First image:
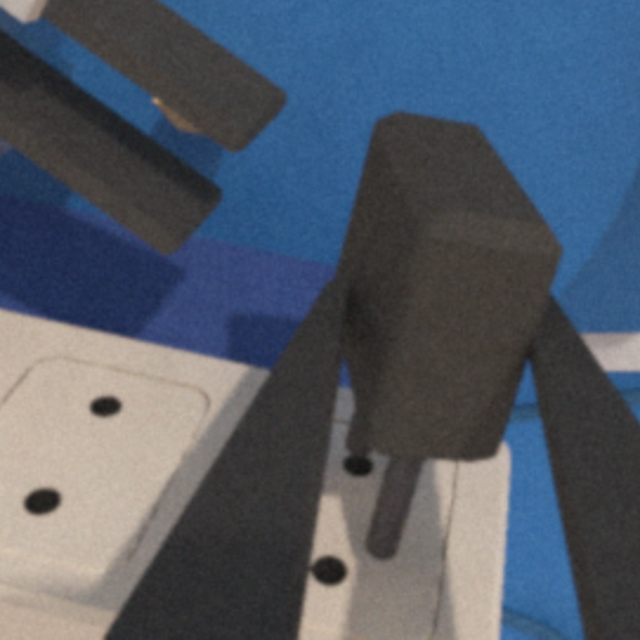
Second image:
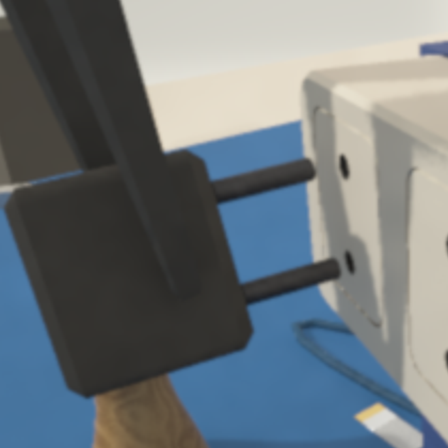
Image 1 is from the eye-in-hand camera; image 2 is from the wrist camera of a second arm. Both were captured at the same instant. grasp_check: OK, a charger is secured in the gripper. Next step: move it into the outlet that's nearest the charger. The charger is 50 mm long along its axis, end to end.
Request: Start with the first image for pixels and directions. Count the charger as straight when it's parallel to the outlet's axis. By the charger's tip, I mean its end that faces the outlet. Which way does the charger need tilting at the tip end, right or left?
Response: Right

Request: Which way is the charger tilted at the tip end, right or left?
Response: Left

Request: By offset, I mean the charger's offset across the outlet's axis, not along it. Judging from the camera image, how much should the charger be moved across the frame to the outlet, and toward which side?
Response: 3 mm toward the left

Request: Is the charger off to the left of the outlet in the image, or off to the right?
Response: It's off to the right.

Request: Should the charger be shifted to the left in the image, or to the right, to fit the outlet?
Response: It should be shifted to the left.

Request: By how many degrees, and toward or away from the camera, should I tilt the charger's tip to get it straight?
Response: 5 degrees, away from the camera.

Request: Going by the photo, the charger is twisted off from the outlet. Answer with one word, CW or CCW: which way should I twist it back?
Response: CW

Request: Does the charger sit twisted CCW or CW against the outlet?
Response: It sits twisted 19° CCW.

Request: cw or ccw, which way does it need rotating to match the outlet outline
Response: cw

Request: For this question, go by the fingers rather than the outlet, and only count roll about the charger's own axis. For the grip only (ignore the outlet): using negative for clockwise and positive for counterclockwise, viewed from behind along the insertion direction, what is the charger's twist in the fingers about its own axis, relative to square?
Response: 13°
